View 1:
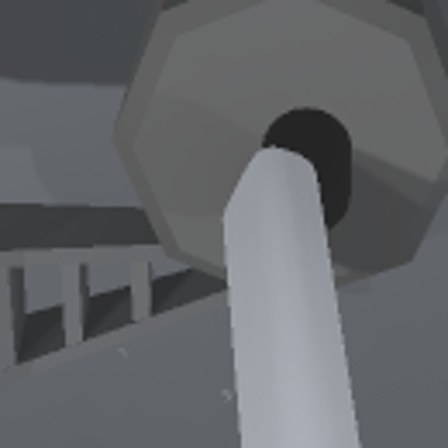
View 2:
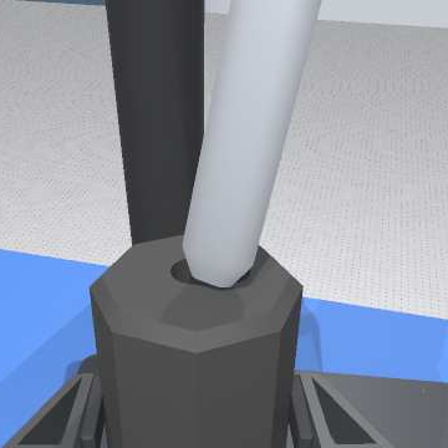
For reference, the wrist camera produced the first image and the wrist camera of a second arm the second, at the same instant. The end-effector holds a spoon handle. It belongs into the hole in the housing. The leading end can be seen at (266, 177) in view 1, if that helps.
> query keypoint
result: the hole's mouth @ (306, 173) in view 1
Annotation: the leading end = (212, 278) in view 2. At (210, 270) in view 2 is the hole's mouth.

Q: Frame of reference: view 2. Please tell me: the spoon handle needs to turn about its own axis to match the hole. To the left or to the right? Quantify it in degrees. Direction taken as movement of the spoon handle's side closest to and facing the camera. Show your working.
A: Across its leading end, its midline runs from (192, 271) to (232, 285)
Matched to the hole, that would run from (190, 274) to (233, 282)
So it's rolled about 24° to the left
So: 24 degrees right

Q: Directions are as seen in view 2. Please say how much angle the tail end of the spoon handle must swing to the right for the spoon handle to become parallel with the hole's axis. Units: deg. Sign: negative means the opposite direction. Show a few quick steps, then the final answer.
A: Leading end at (212, 278)
30 mm back along its center line: (260, 66)
If it were straight, that would be at (214, 66)
The difference has a component of 46.5 px to the right
At about 8.12 px/mm, that's 46.5 / 8.12 = 5.7 mm
Its tail end leans asin(5.7 / 30) = 11° that way, so its leading end points to the left
So: -11

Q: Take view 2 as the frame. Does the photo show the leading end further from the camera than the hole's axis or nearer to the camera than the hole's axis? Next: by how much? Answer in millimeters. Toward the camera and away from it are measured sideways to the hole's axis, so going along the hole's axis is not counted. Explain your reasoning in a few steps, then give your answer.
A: View 2: leading end at (212, 278), hole at (210, 270)
View 1: leading end at (266, 177), hole at (306, 173)
Let g be the gap along the axis, d the offset away from view 2's camera, and s the offset to the right in view 2
s ≈ 0.3 mm
In view 2 it looks -1.2 mm out along the axis: 0.86 g + 0.51 d = -1.2
In view 1 it looks -3.6 mm across the axis (right is positive): 1.0 d - 0.02 s = -3.6
Solving: g = 0.7 mm, d = -3.6 mm
So: 3.6 mm nearer

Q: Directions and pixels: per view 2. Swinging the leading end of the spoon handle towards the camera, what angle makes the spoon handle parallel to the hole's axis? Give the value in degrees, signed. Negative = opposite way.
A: -6
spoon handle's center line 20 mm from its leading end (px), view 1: (282, 310)
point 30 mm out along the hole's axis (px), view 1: (301, 318)
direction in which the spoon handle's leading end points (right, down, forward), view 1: [-0.07, -0.68, 0.73]
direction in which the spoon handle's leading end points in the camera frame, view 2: [-0.19, 0.87, 0.46]
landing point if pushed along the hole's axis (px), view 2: (212, 282)
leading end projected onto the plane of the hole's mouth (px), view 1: (267, 174)

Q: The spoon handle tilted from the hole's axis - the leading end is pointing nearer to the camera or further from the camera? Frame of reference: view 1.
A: nearer
